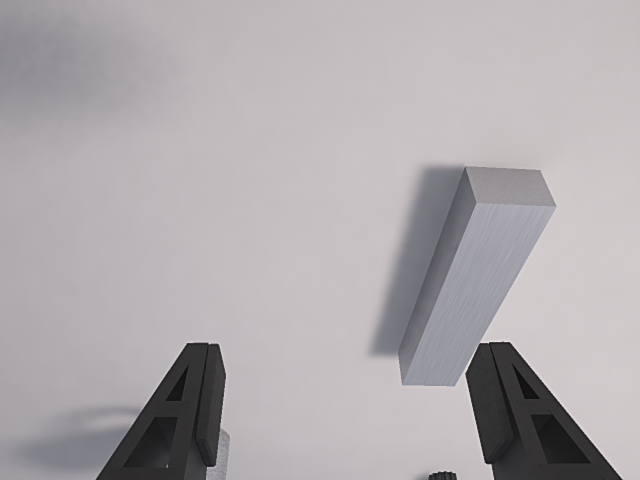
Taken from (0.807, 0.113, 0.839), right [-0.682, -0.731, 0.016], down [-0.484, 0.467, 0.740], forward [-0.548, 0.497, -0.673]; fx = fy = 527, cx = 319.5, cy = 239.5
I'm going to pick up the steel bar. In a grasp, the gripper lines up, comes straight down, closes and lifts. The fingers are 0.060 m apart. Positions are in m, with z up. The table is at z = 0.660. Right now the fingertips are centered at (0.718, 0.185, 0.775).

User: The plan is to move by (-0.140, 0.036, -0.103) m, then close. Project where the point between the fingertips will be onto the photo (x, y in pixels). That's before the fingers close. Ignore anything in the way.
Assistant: (453, 307)

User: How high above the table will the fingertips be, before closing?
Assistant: 0.012 m

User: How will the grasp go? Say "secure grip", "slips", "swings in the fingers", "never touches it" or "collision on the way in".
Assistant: secure grip

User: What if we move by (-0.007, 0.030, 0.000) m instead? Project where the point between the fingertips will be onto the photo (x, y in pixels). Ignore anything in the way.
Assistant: (283, 405)

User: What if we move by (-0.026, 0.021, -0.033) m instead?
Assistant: (347, 321)

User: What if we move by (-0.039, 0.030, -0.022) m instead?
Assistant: (352, 372)
